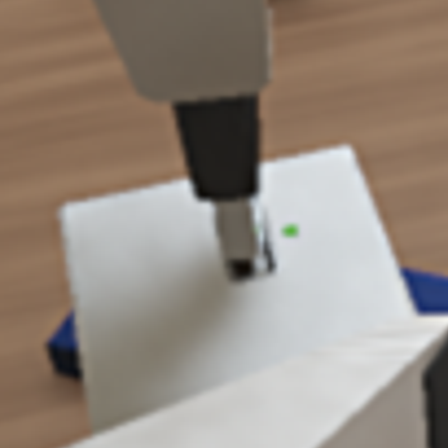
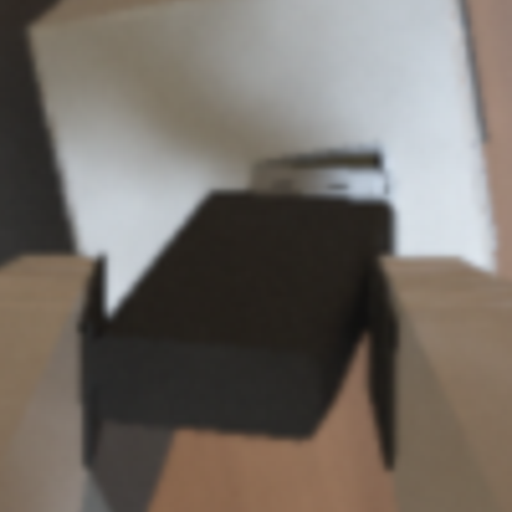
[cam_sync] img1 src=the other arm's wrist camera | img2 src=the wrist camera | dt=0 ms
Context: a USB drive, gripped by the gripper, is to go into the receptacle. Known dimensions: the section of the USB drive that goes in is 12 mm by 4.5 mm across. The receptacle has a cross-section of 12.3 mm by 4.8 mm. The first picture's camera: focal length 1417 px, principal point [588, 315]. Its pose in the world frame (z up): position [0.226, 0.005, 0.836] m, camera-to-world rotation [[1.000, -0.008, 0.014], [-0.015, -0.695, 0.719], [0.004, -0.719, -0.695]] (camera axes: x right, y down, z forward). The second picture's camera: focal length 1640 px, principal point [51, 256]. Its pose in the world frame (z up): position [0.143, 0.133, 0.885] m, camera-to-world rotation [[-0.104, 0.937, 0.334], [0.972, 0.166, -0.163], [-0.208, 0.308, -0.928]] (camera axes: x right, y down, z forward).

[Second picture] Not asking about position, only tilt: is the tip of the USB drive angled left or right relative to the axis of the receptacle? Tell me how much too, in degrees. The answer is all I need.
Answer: 6° right
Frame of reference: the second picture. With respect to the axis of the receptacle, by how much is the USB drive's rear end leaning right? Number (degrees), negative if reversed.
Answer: -6
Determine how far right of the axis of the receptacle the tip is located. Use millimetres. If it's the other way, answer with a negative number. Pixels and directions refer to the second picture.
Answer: 0.0
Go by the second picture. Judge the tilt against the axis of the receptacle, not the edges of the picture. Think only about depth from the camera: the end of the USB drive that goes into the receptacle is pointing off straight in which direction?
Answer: Toward the camera
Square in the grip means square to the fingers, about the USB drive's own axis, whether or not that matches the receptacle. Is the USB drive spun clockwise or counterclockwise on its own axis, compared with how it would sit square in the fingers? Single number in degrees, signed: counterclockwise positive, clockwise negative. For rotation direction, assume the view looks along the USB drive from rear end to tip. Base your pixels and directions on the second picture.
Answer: 0
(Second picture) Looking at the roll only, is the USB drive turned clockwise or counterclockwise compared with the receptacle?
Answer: Clockwise
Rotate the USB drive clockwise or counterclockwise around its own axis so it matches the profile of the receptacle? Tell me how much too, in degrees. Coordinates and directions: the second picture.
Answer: 11° counterclockwise
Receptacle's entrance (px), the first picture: [247, 241]
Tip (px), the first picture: [242, 222]
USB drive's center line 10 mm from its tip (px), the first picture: [230, 160]
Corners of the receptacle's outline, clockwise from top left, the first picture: [217, 214], [257, 205], [277, 270], [235, 279]
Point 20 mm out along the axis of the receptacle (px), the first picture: [216, 101]
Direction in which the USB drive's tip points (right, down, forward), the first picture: [-0.05, 0.63, 0.77]
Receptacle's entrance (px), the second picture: [323, 182]
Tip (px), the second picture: [321, 190]
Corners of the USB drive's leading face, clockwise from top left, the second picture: [260, 165], [383, 171], [383, 215], [260, 208]
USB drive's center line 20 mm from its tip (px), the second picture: [280, 258]
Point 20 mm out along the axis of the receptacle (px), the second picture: [310, 242]
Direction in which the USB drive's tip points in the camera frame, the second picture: [0.32, -0.33, 0.89]
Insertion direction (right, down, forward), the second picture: [0.21, -0.31, 0.93]
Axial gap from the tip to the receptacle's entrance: 3.0 mm
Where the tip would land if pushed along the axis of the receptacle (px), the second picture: [323, 182]
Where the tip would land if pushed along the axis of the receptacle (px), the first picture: [246, 241]
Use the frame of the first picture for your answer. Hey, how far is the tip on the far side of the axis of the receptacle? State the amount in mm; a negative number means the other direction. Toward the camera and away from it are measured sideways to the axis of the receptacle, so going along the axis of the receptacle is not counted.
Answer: 0.0
